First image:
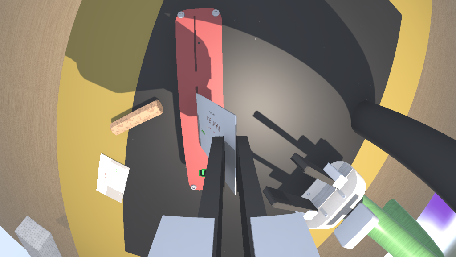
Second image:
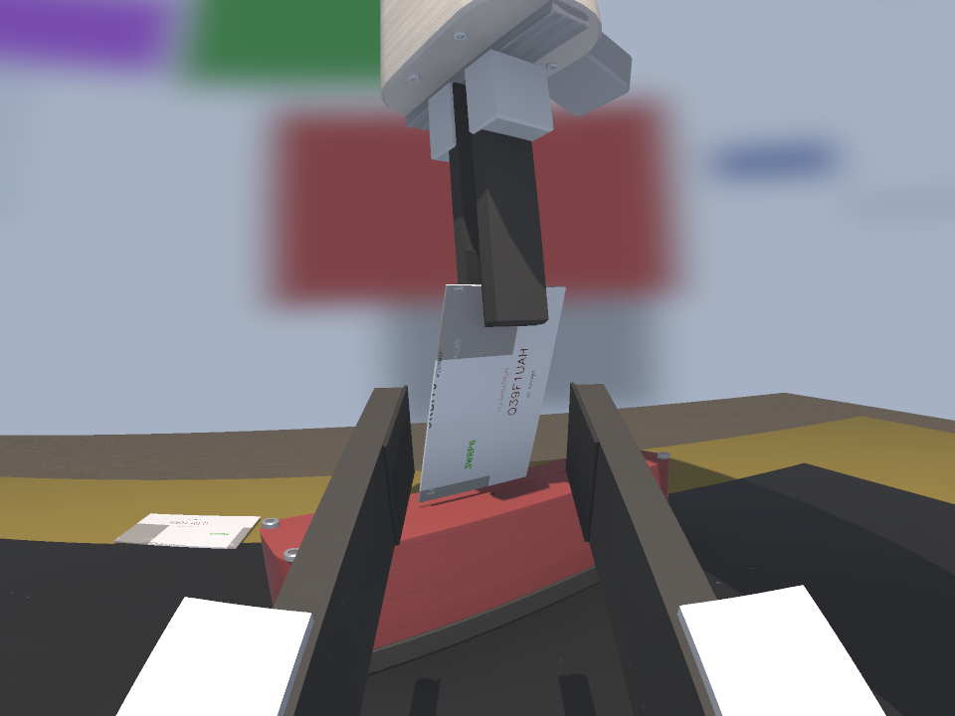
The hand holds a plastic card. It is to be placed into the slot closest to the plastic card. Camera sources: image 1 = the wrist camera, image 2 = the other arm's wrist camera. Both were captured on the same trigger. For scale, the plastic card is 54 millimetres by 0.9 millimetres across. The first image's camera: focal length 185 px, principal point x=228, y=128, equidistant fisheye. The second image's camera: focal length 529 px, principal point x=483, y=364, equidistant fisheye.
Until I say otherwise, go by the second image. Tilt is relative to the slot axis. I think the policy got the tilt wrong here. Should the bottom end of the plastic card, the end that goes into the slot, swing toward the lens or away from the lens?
toward

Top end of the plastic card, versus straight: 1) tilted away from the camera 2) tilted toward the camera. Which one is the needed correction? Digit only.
1

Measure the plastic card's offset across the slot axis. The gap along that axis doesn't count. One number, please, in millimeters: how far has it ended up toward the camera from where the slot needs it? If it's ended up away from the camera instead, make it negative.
+3.1 mm

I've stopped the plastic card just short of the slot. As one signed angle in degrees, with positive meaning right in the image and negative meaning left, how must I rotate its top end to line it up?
-10°

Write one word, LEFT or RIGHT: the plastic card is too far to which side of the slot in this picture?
LEFT

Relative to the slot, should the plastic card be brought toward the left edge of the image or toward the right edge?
It should be brought toward the right edge.

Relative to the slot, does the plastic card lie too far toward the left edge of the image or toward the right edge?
It lies too far toward the left edge.
